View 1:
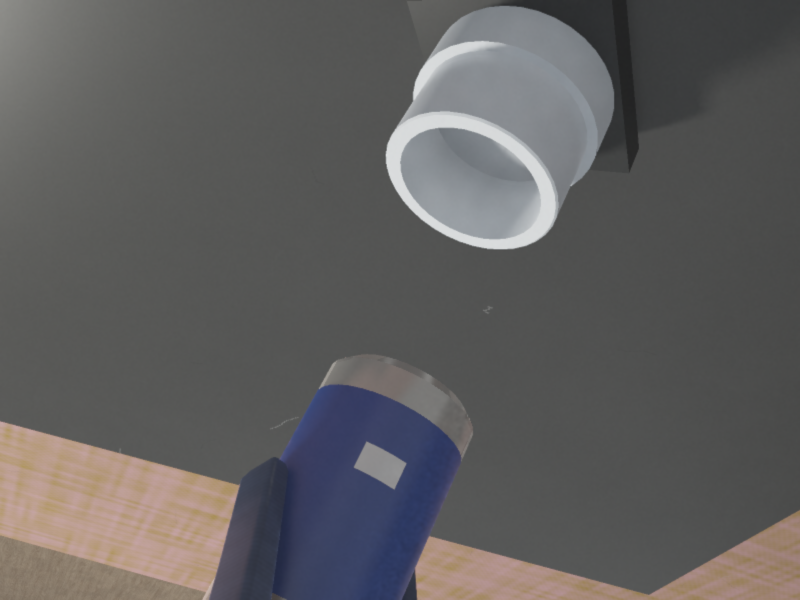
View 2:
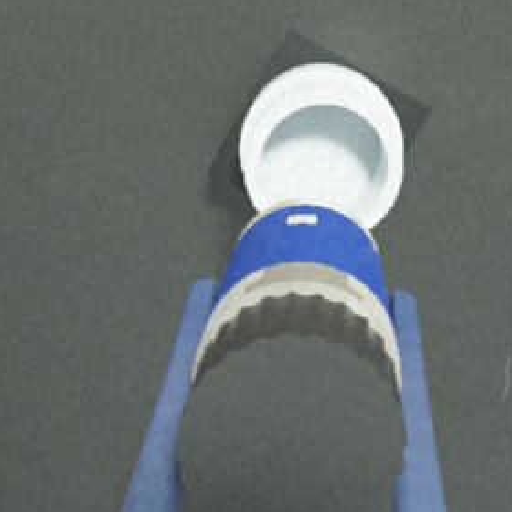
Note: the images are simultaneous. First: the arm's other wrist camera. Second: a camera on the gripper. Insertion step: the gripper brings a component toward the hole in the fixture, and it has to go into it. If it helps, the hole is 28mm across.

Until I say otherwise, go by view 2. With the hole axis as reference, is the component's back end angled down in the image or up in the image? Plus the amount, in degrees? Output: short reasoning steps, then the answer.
Leading end at (306, 266)
50 mm back along its center line: (295, 409)
If it were straight, that would be at (309, 425)
The difference has a component of 15.8 px up in the image
At about 8.77 px/mm, that's 15.8 / 8.77 = 1.8 mm
Its back end leans asin(1.8 / 50) = 2° that way, so its leading end points down in the image
So: 2 degrees up
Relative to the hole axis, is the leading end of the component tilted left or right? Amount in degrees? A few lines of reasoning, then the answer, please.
Leading end at (306, 266)
50 mm back along its center line: (295, 409)
If it were straight, that would be at (309, 425)
The difference has a component of 14.4 px left
At about 9.29 px/mm, that's 14.4 / 9.29 = 1.6 mm
Its back end leans asin(1.6 / 50) = 2° that way, so its leading end points right
So: 2 degrees right
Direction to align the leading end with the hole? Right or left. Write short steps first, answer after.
Leading end at (306, 266), hole at (324, 167)
Gap along the axis ≈ 44.9 mm
Pushed straight in, it lands at (304, 194)
Its miss has a component of 19.8 px left
Scale that way ≈ 4.64 px/mm
Offset = 19.8 / 4.64 = 4.3 mm
So: Right
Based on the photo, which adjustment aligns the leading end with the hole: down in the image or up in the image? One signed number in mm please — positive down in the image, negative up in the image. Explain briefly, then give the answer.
Leading end at (306, 266), hole at (324, 167)
Gap along the axis ≈ 44.9 mm
Pushed straight in, it lands at (304, 194)
Its miss has a component of 26.9 px down in the image
Scale that way ≈ 4.54 px/mm
Offset = 26.9 / 4.54 = 5.9 mm
So: -5.9
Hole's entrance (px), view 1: (468, 186)
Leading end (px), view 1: (405, 392)
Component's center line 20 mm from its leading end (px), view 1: (348, 508)
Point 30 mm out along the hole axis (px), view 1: (402, 309)
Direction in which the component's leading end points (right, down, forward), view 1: [0.41, -0.78, 0.47]
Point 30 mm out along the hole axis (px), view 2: (328, 205)
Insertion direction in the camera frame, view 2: [-0.08, -0.12, 0.99]
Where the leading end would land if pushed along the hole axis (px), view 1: (505, 193)
